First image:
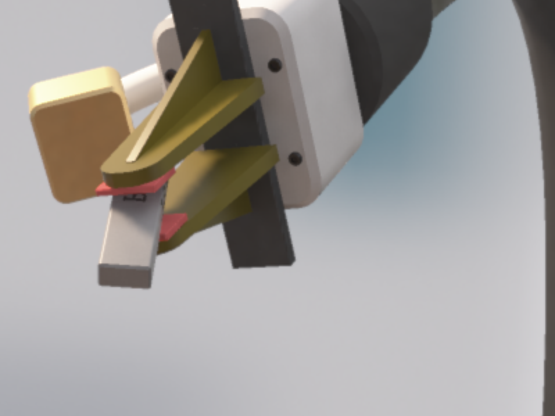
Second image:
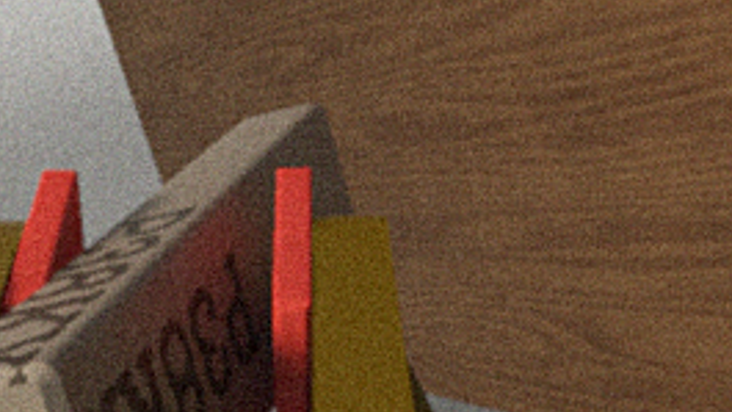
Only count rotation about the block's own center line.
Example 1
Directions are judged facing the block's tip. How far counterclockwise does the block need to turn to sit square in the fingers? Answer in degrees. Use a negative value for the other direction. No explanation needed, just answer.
+16
